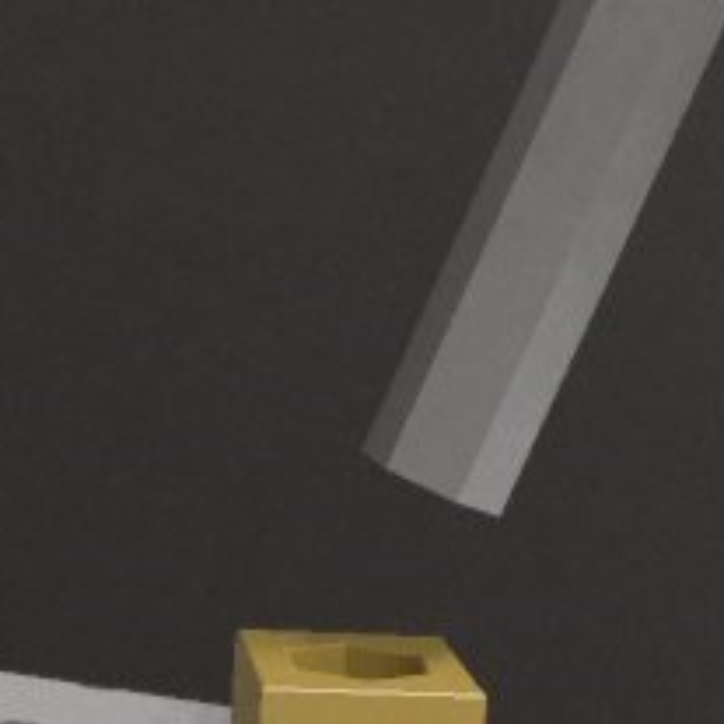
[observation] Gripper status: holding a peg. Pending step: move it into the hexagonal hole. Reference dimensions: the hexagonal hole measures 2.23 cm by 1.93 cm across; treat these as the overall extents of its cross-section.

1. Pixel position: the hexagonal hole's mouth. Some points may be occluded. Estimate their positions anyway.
(357, 660)
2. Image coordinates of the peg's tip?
(430, 483)
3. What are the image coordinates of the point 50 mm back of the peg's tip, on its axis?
(576, 159)
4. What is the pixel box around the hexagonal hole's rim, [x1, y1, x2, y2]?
[287, 643, 427, 679]
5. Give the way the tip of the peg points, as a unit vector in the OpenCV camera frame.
[-0.42, 0.89, 0.18]
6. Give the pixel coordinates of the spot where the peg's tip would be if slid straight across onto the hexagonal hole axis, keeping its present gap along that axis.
(369, 482)
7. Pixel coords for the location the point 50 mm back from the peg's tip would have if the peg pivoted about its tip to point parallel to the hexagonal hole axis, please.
(458, 125)
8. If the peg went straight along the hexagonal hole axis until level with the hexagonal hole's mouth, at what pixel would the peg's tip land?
(416, 660)
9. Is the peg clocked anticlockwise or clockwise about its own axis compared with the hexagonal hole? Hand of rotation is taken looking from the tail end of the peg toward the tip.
anticlockwise
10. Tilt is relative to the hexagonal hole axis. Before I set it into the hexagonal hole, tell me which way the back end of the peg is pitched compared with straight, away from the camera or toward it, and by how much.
Away from the camera by 4°
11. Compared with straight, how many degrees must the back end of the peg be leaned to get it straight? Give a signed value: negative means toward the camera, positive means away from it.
-4°
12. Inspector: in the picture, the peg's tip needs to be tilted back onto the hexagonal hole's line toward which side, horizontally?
Right
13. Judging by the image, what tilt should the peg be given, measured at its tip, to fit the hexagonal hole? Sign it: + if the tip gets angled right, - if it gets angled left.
20°
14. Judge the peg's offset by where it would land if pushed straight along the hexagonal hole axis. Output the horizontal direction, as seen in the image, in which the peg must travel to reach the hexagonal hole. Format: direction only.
left
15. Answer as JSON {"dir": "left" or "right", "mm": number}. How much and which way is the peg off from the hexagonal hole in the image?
{"dir": "right", "mm": 8.7}
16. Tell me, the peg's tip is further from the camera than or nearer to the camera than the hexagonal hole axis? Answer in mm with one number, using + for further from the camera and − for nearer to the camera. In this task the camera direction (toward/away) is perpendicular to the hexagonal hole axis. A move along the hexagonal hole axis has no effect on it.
3.1
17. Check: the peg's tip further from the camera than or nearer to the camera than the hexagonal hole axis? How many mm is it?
further, 3.1 mm
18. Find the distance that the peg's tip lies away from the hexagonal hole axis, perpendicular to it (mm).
9.2 mm
